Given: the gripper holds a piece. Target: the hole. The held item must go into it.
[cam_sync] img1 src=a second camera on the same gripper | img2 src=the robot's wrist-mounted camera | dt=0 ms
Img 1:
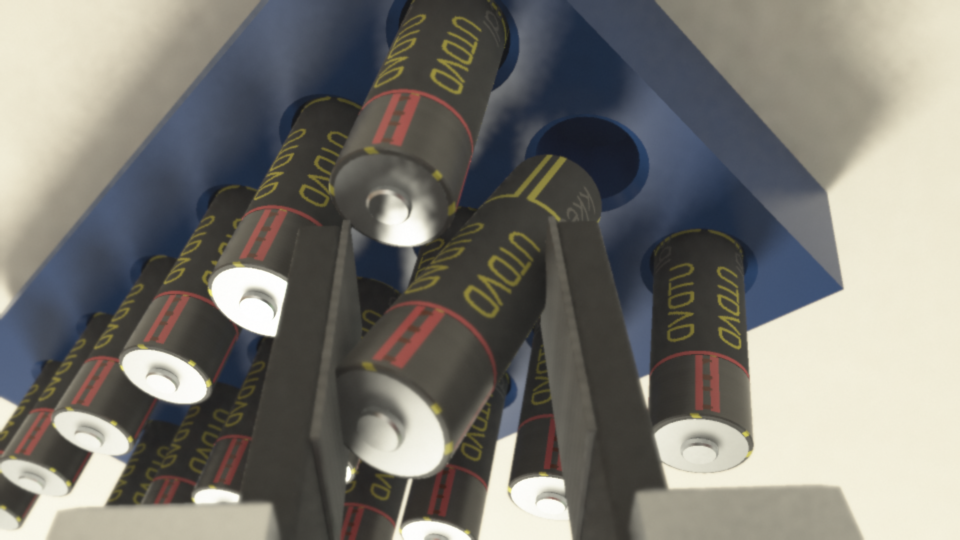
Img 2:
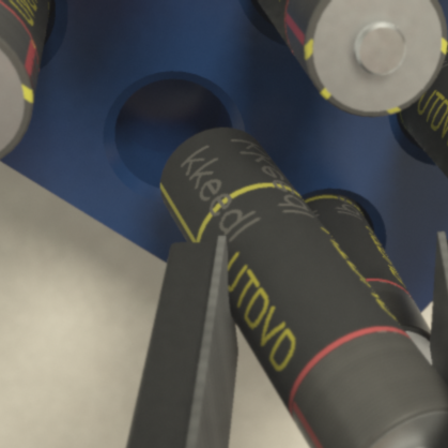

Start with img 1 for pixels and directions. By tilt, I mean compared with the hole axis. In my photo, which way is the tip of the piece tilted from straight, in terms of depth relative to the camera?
Away from the camera

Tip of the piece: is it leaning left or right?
Right.

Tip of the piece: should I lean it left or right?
Left.

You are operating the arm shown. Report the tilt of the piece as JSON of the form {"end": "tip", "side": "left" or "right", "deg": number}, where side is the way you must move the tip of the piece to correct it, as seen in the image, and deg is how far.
{"end": "tip", "side": "left", "deg": 14}

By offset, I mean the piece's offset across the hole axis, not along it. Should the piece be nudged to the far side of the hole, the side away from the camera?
Yes

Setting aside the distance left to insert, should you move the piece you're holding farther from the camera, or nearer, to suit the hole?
Farther

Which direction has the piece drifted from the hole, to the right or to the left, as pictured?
It has drifted to the left.

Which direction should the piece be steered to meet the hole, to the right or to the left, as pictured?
It should be steered to the right.
